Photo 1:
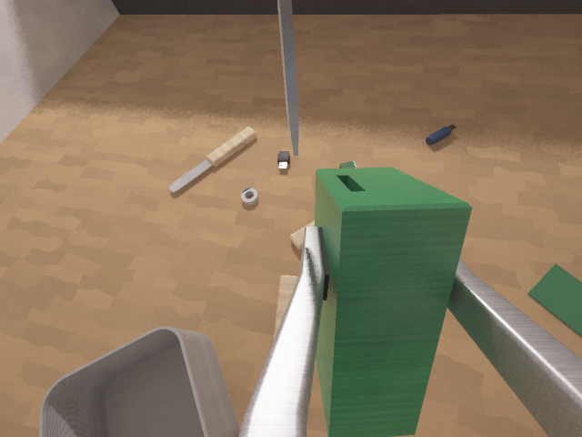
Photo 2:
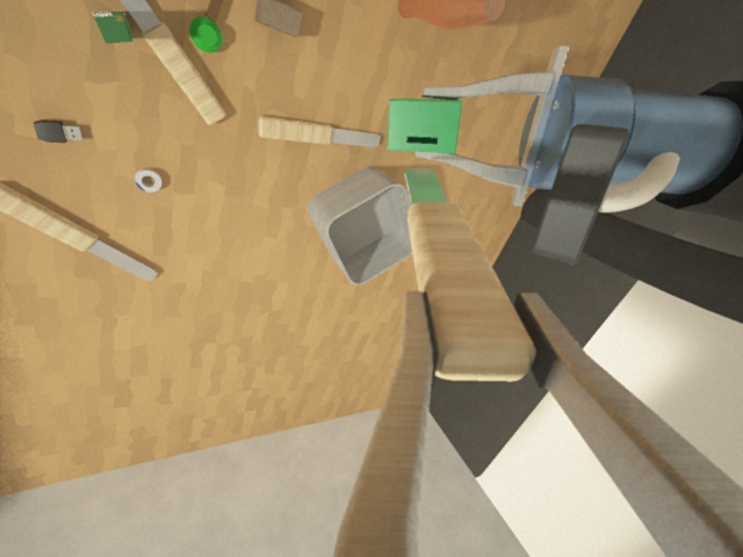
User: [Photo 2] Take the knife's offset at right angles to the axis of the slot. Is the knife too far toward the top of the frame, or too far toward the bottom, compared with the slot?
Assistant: Too far toward the bottom

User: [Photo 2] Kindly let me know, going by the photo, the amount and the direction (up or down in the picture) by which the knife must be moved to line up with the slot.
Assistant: Up, 15.3 mm

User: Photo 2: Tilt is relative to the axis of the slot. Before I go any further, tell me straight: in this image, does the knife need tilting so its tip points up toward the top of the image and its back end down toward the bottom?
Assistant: No

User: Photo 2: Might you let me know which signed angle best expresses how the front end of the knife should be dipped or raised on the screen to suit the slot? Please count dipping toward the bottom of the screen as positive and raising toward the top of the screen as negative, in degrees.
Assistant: +4°

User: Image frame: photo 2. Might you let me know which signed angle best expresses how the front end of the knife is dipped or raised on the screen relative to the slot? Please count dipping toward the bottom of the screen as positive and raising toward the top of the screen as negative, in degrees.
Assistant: -4°

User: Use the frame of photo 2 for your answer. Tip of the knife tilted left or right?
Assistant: Left
